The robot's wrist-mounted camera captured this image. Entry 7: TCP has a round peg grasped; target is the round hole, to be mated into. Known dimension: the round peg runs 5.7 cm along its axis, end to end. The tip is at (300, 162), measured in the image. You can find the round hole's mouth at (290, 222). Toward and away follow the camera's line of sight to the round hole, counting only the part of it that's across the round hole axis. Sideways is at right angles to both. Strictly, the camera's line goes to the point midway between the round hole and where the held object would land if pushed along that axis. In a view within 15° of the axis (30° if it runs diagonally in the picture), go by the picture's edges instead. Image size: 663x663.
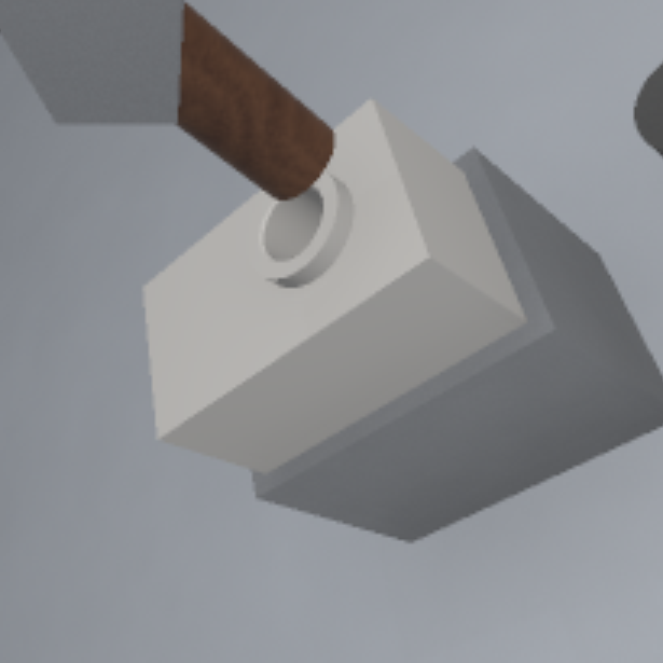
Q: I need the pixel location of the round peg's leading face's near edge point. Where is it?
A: (321, 173)
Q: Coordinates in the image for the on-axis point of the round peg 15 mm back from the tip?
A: (228, 103)
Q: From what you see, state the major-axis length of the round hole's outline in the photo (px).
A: 80
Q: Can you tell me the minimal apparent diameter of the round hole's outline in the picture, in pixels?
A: 49
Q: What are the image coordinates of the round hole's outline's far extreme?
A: (270, 208)
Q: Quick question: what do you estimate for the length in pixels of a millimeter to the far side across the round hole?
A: 3.7
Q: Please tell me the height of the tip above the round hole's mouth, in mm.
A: 13
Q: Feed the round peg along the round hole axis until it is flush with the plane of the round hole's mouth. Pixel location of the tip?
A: (353, 197)
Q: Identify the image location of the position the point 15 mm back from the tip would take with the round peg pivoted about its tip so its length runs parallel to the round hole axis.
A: (228, 113)
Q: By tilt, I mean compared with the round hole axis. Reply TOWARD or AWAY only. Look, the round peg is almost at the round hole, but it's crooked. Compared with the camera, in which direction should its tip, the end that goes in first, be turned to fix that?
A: AWAY
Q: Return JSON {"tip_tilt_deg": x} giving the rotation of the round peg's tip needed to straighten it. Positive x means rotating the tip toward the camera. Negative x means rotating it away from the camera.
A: {"tip_tilt_deg": -6}
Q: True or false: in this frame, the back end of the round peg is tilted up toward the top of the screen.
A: True
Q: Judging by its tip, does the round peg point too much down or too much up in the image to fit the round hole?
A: down
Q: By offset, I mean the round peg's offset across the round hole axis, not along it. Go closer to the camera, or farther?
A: Farther.
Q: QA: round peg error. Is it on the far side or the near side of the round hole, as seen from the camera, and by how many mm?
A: Near side, 10 mm
